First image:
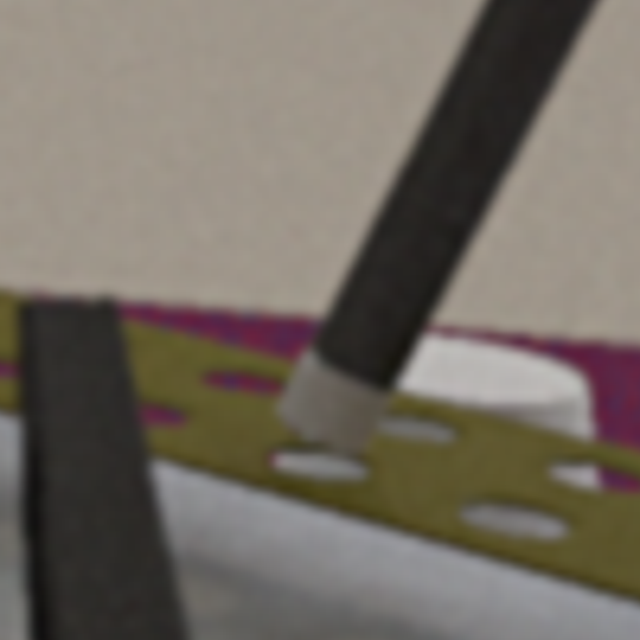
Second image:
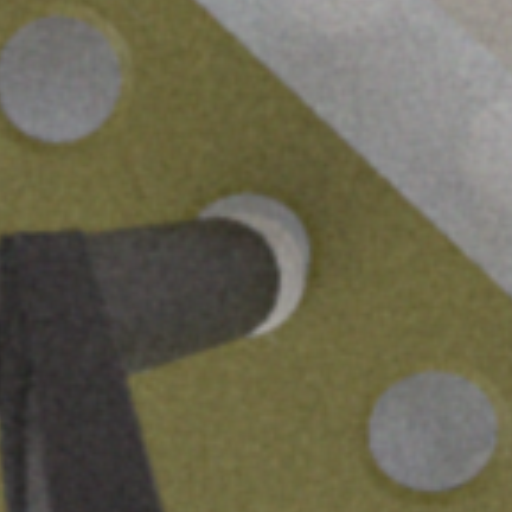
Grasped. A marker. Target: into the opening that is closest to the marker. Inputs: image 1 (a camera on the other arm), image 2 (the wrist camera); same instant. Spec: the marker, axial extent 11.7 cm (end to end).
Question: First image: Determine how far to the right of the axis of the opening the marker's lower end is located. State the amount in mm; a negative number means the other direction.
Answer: -0.4
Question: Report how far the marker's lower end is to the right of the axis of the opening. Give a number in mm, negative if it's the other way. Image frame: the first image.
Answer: -0.4
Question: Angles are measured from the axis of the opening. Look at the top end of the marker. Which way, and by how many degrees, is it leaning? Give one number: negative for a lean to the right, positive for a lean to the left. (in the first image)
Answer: -18.2°
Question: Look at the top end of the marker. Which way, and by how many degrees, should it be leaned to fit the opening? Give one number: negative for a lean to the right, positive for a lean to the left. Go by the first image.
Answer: +18.2°
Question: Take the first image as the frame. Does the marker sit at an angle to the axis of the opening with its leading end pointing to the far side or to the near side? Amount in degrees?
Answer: far side, 0.5 deg
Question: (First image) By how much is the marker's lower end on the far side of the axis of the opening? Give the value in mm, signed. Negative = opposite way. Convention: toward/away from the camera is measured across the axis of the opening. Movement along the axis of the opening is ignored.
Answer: 1.4
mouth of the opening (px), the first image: (318,458)
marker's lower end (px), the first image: (318,434)
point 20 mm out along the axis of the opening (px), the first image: (336,331)
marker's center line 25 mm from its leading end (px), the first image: (393,289)
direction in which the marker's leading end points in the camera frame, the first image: [-0.39, 0.86, 0.33]
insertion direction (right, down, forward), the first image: [-0.09, 0.96, 0.28]
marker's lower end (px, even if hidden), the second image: (246,273)
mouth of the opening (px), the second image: (245,257)
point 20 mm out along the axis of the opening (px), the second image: (250,285)
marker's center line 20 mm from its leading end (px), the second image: (197,284)
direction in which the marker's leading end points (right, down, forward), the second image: [0.46, -0.09, 0.88]
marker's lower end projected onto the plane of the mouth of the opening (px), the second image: (245,269)
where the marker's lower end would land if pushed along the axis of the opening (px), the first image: (315,455)
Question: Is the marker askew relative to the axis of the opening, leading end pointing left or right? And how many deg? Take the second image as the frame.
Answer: right, 17.3 deg
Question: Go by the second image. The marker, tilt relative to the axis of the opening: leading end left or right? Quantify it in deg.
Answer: right, 17.3 deg
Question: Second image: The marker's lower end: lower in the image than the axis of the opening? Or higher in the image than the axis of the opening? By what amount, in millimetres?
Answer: lower, 1.5 mm
